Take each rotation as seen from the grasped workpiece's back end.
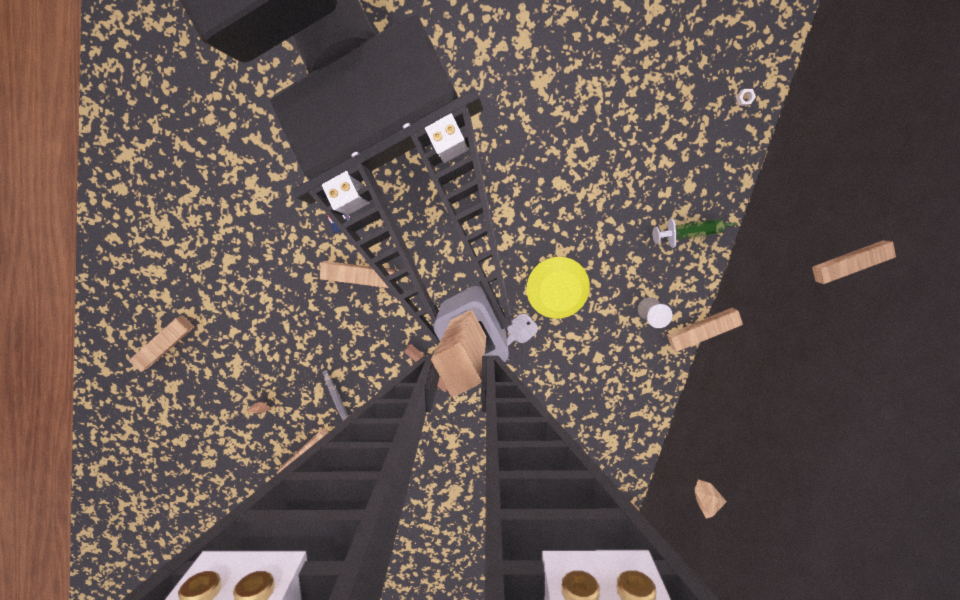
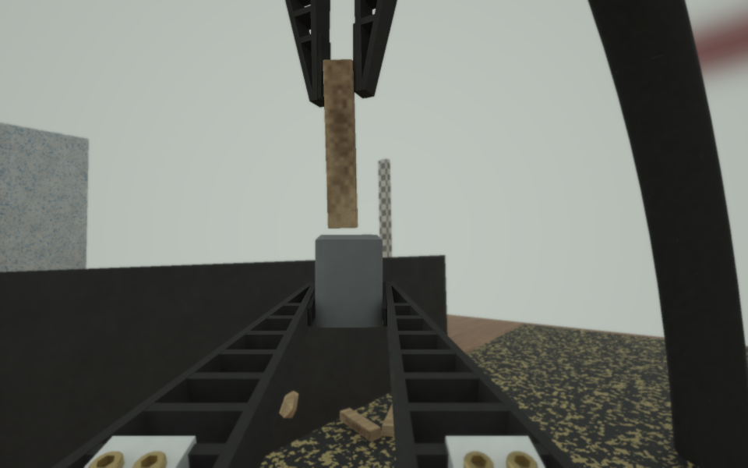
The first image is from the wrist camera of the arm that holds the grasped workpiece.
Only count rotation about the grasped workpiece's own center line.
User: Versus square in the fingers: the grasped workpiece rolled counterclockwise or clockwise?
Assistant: counterclockwise
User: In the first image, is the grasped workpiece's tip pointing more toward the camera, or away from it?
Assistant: away
